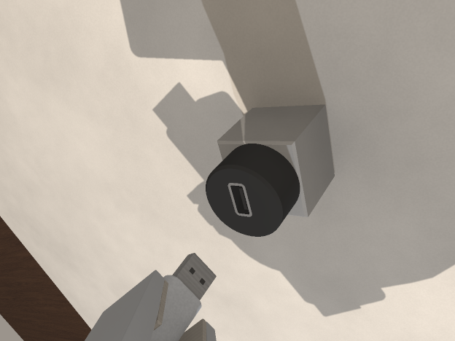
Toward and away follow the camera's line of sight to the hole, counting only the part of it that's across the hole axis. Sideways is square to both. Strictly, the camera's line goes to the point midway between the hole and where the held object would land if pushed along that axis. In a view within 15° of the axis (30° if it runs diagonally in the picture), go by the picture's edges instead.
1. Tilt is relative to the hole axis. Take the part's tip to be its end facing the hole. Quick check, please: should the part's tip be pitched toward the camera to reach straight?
No
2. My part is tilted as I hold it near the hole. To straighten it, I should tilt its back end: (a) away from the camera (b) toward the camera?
b
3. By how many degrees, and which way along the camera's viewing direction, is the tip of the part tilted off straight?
6° toward the camera
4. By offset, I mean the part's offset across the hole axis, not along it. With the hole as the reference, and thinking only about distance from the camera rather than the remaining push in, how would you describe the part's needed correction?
Closer to the camera
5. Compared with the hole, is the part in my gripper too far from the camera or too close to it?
It's too far from the camera.
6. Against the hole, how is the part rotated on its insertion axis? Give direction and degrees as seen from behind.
Anticlockwise 28°
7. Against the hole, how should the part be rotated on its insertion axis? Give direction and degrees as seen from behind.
Clockwise 28°
